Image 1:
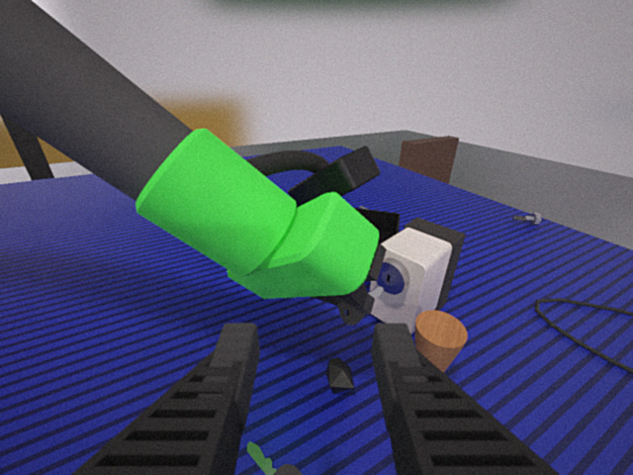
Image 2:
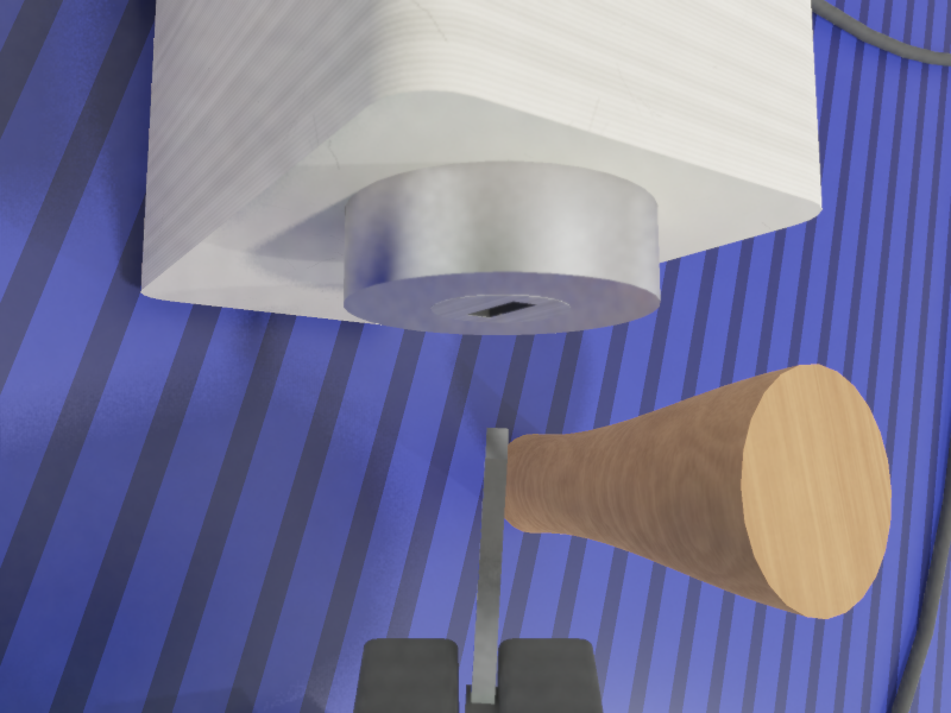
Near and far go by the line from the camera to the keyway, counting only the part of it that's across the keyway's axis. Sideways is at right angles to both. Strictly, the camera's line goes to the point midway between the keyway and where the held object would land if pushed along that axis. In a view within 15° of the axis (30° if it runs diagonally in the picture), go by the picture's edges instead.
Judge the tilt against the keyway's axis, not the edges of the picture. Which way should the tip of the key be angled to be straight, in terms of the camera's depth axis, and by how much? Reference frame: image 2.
Toward the camera, 2°
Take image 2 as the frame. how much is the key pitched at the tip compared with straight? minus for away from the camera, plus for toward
-2°
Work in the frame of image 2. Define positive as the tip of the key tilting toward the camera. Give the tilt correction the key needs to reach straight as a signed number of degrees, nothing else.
2
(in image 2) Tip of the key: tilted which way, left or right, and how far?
3° to the right
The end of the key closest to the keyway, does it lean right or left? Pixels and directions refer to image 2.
It leans right.
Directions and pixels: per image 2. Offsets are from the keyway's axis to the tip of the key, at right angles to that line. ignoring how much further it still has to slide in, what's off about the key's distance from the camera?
it's too far
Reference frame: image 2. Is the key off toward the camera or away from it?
away
